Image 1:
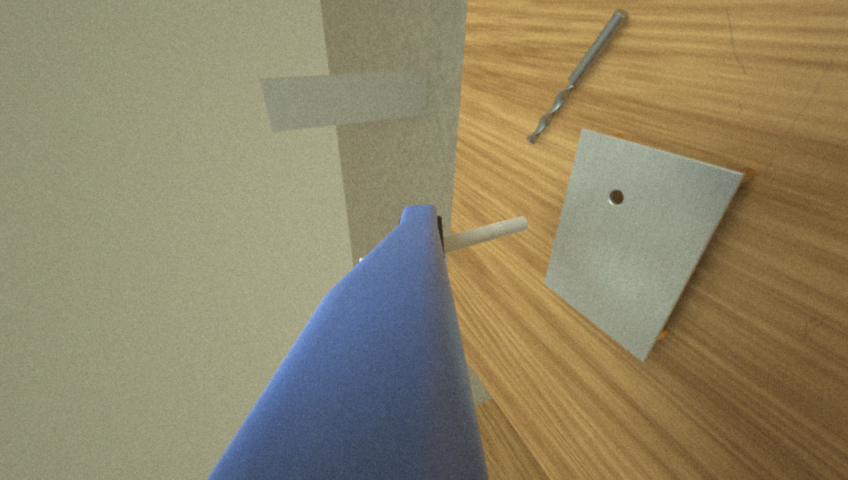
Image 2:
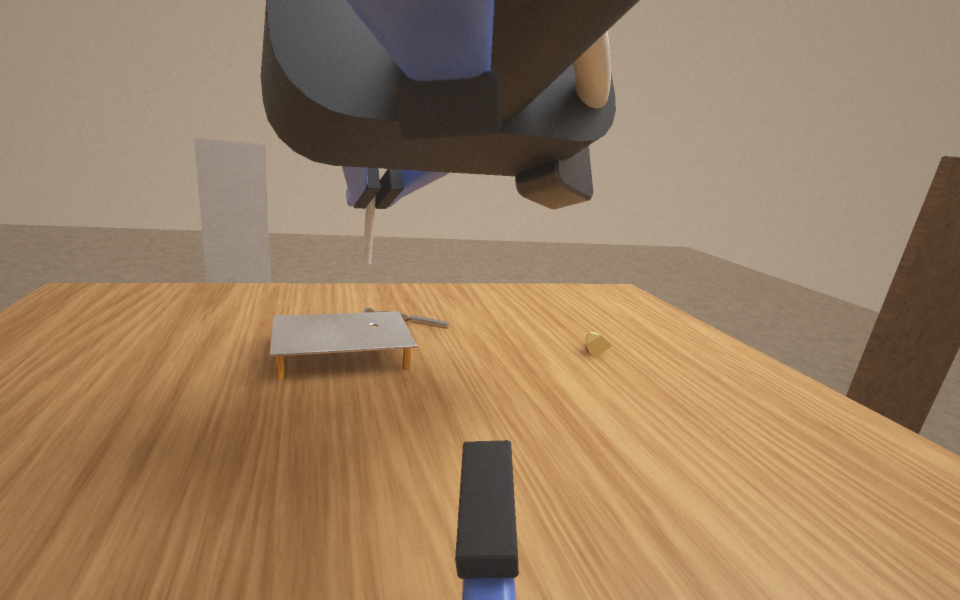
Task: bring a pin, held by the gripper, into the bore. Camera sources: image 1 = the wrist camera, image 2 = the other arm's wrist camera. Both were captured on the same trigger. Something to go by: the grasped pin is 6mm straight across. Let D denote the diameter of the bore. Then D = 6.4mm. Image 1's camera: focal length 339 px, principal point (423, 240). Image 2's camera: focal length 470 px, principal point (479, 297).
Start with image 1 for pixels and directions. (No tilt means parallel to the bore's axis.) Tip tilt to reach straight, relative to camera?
3° toward the camera.
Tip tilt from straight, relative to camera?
3° away from the camera.
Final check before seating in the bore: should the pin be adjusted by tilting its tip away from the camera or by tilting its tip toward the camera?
It should be adjusted by tilting its tip 3° toward the camera.
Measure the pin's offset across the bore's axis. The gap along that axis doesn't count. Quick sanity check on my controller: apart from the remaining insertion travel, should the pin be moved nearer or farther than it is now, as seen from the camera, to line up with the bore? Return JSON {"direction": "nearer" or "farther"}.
{"direction": "nearer"}
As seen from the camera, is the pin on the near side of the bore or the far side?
far
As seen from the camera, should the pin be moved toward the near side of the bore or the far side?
near
